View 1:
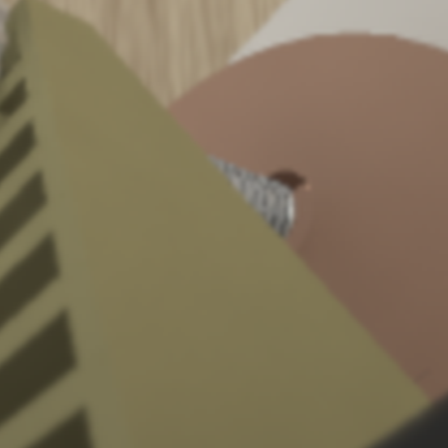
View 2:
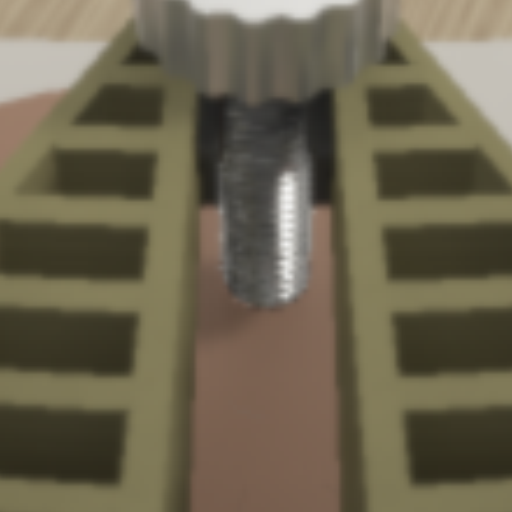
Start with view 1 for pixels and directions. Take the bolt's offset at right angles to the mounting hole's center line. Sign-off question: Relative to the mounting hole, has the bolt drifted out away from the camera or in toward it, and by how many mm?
In toward the camera, 1.5 mm

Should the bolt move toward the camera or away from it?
away

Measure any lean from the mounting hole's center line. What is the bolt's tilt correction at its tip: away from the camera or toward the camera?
The tip needs 10° away from the camera.

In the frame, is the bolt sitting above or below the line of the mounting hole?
Below

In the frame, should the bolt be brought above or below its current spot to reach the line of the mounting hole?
Above
